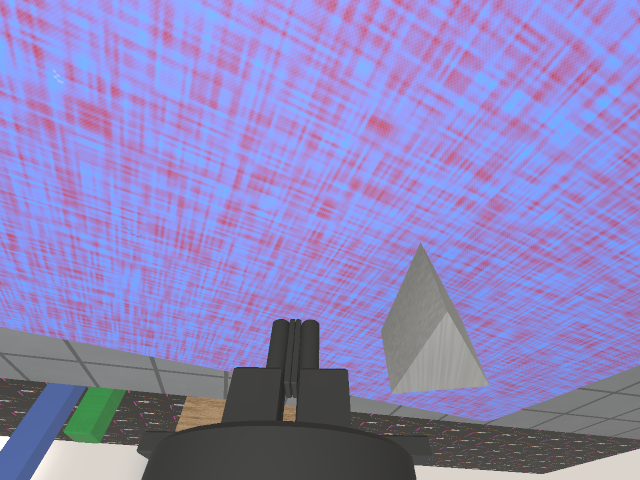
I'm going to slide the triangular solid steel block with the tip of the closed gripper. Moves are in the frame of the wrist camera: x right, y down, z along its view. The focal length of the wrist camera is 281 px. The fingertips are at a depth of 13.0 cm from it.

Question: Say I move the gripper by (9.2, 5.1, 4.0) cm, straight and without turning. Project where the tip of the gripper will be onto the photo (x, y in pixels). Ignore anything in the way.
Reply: (454, 391)

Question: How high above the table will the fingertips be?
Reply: 2.0 cm

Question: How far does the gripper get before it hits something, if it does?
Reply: About 3.6 cm
